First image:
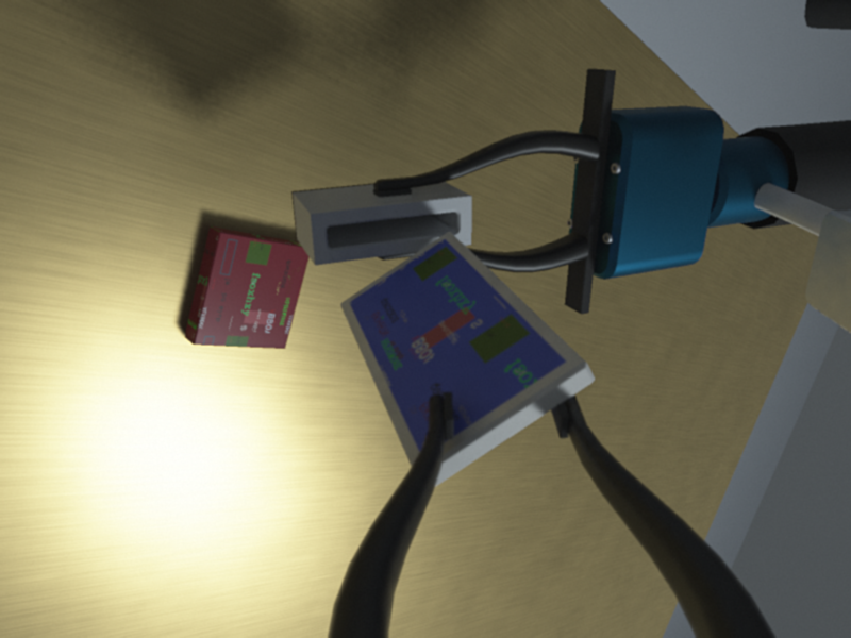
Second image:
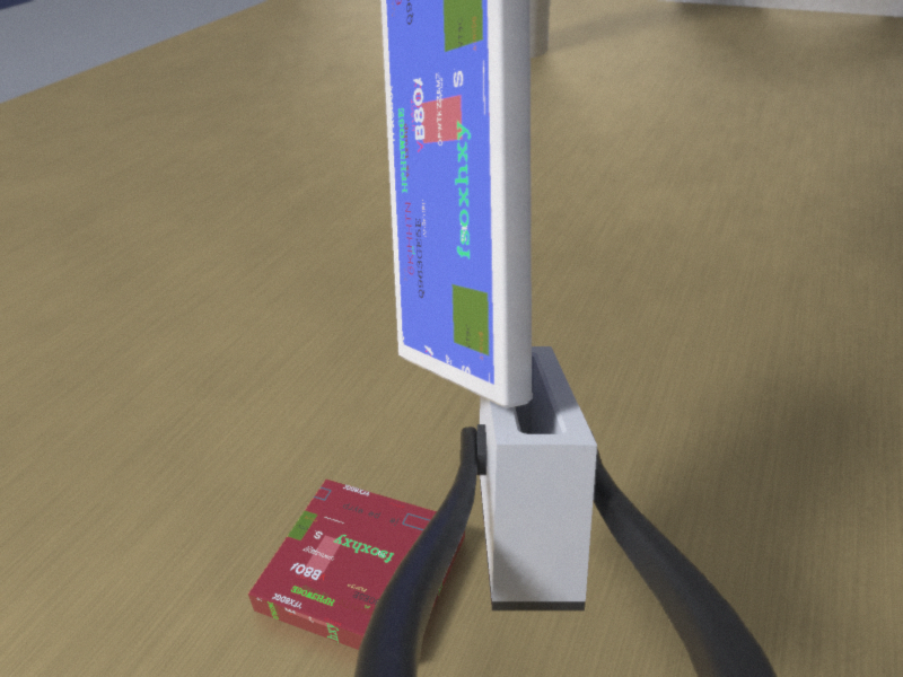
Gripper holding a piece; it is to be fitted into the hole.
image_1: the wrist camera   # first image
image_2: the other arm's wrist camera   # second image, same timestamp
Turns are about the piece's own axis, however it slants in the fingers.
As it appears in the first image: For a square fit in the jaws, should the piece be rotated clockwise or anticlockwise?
clockwise
